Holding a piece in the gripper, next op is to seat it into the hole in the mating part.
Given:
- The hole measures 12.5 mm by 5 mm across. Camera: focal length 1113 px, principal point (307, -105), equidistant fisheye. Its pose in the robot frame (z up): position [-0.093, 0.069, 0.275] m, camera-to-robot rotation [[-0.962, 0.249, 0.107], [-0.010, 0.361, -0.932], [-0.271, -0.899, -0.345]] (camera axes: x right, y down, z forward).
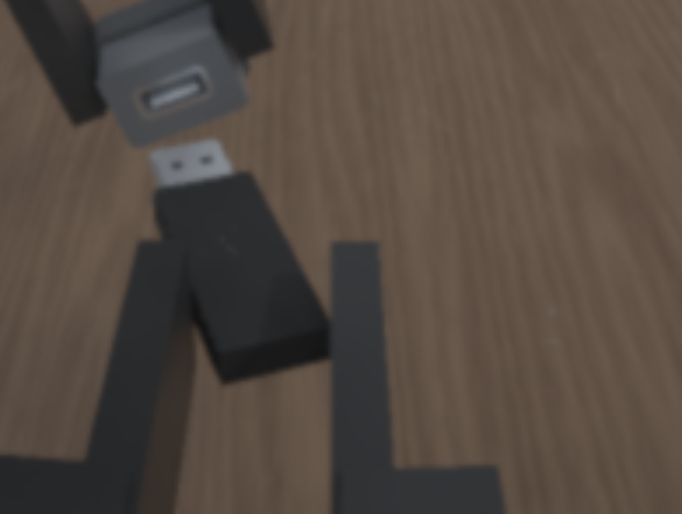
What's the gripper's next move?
Swing the piece's back end 12.8° left and 3.4° towards the camera, pivoting on its tip. Twist it 20.9° counterclockwise, as seen from its back end. Move the piece 1 mm left and 5 mm towards the camera. Then guide it straight in.
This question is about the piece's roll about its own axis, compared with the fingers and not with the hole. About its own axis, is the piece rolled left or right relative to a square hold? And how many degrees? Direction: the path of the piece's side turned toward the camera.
1.1° right
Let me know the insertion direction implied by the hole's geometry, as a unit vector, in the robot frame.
[0.14, -0.99, 0.02]
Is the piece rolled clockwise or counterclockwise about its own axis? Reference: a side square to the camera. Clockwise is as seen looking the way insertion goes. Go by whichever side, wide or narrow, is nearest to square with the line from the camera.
Clockwise
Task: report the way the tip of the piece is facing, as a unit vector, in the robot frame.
[0.33, -0.94, 0.14]
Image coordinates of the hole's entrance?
(173, 93)
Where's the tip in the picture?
(184, 154)
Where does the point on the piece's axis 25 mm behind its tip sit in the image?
(224, 243)
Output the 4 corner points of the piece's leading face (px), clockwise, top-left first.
(150, 150), (216, 138), (217, 158), (151, 170)
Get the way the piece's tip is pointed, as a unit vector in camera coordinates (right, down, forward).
[-0.34, -0.38, 0.86]
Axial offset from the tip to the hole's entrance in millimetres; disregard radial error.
14 mm
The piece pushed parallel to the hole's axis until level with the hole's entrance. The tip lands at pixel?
(182, 114)
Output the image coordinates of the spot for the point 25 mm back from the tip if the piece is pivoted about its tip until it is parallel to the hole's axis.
(189, 240)
